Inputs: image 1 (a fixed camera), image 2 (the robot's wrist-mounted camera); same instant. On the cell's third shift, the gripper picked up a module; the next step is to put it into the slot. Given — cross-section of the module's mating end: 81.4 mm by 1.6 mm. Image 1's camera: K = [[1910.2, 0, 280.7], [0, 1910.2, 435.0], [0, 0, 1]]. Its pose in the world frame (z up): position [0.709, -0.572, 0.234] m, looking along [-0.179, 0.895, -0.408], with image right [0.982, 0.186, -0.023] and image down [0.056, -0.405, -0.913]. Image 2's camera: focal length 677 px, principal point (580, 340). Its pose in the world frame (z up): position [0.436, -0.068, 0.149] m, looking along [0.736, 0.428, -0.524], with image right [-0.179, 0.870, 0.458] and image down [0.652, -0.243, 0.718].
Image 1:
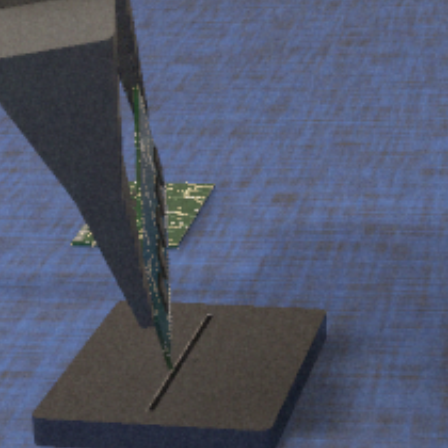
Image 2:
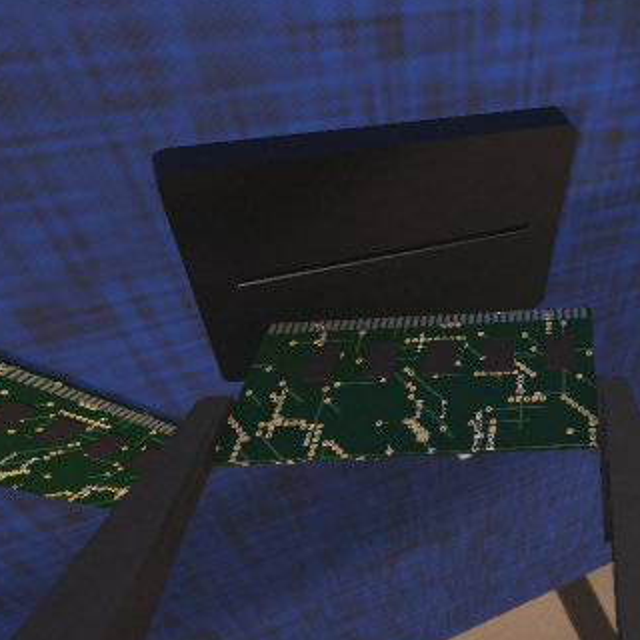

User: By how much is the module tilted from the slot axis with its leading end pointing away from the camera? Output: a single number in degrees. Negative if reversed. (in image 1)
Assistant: +25
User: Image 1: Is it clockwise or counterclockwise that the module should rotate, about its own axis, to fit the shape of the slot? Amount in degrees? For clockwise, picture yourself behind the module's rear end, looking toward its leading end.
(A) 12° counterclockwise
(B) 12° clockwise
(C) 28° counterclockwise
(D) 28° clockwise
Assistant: B
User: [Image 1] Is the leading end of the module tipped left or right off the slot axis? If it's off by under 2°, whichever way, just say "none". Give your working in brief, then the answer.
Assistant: Leading end at (167, 273)
30 mm back along its center line: (146, 203)
If it were straight, that would be at (162, 180)
The difference has a component of 16.6 px left
At about 3.32 px/mm, that's 16.6 / 3.32 = 5.0 mm
Its rear end leans asin(5.0 / 30) = 10° that way, so its leading end points right
Answer: Right
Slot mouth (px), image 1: (182, 359)
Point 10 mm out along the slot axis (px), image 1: (180, 329)
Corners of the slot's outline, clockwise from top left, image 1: (206, 315), (212, 316), (154, 408), (148, 407)
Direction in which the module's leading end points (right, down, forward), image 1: [0.16, 0.63, 0.76]
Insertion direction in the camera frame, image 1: [0.02, 0.91, 0.41]
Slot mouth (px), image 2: (397, 252)
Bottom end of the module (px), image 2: (430, 317)
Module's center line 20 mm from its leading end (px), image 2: (419, 376)
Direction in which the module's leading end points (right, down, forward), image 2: [-0.03, -0.71, 0.70]
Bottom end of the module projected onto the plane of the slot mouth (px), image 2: (394, 243)
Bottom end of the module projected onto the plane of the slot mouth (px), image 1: (171, 359)
